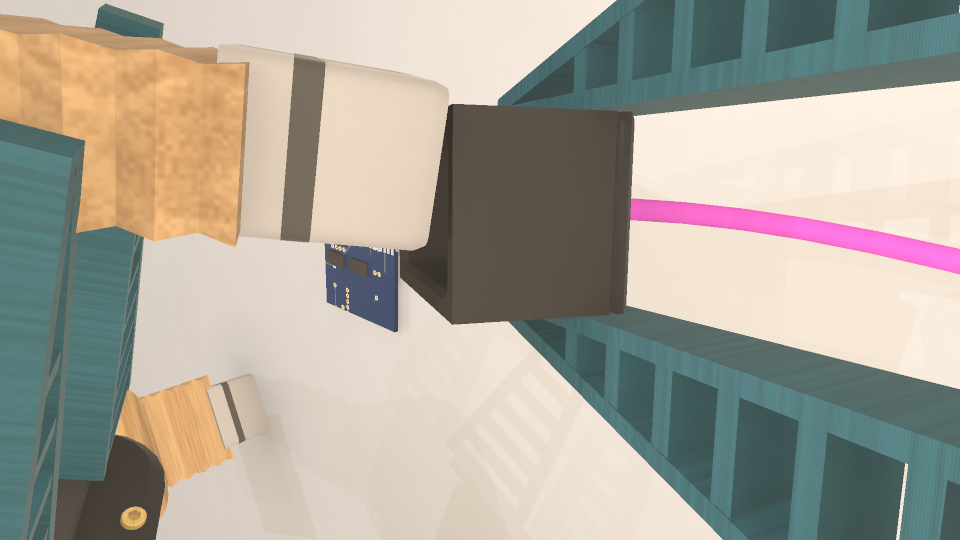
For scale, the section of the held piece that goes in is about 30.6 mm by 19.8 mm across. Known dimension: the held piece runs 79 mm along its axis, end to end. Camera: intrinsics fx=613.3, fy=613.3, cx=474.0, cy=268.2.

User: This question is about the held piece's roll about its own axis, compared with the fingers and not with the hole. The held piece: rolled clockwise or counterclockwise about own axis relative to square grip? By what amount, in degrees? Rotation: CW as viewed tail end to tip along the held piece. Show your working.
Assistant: Across its tip, its midline runs from (406, 219) to (425, 81)
Square in the fingers, that would run from (404, 213) to (428, 84)
So it's rolled about 13° counterclockwise
Answer: counterclockwise, 13°

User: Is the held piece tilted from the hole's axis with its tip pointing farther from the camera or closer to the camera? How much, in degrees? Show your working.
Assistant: If it were straight, the held piece would be seen about 79° from end-on
It's seen about 79° from end-on
Its tail end leans 79 - 79 = 0°
Answer: 0°

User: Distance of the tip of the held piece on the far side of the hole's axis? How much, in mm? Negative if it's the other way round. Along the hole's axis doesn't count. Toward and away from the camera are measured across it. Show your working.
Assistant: Tip at (415, 152), hole at (420, 209)
Gap along the axis ≈ 2.2 mm
Pushed straight in, it lands at (431, 152)
Its miss has a component of 10.6 px closer to the camera
Scale that way ≈ 1.48 px/mm
Offset = 10.6 / 1.48 = 7.2 mm
Answer: -7.2

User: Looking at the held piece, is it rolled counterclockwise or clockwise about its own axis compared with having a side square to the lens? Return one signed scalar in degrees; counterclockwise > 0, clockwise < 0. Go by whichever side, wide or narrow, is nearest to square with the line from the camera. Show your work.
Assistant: Across its tip, its midline runs from (406, 219) to (425, 81)
Square to the camera, that would run from (407, 220) to (423, 81)
So it's rolled about 8° clockwise
Answer: -8

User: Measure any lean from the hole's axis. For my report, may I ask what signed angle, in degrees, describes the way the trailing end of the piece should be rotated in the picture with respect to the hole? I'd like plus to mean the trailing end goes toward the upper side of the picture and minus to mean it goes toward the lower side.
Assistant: -6°

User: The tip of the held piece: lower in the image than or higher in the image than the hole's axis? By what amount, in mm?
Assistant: higher, 8.0 mm

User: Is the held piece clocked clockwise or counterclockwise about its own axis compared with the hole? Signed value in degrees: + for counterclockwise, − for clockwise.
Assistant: -11

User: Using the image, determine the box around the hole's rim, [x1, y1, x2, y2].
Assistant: [401, 132, 446, 295]

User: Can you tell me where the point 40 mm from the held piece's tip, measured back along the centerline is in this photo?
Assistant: (80, 108)

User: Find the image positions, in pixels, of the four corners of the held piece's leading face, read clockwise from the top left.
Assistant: (406, 76), (450, 88), (426, 250), (391, 196)

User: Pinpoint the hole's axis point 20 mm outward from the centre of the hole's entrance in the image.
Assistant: (281, 210)

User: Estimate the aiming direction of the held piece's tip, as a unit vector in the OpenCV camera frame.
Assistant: [0.95, 0.07, 0.31]

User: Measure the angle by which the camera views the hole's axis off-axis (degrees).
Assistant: 78°

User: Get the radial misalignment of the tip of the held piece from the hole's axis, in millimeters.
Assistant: 10.8 mm
